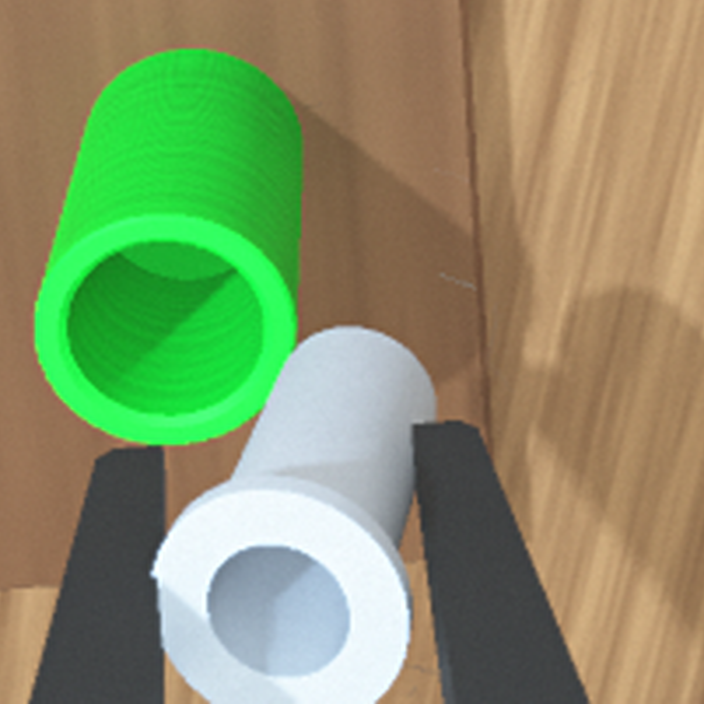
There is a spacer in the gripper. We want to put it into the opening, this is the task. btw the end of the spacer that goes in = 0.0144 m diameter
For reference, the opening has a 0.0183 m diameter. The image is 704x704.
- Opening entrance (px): (165,334)
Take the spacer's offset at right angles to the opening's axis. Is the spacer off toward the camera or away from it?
away
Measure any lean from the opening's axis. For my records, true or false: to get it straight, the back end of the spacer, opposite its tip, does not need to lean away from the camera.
False
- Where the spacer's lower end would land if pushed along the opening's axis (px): (355,353)
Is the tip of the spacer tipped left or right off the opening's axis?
Right
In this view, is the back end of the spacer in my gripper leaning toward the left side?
Yes
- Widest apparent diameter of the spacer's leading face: 163 px
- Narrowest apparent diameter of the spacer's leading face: 144 px
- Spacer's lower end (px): (356,402)
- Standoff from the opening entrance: 0.77 cm
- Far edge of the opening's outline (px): (160,420)
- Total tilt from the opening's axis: 13°
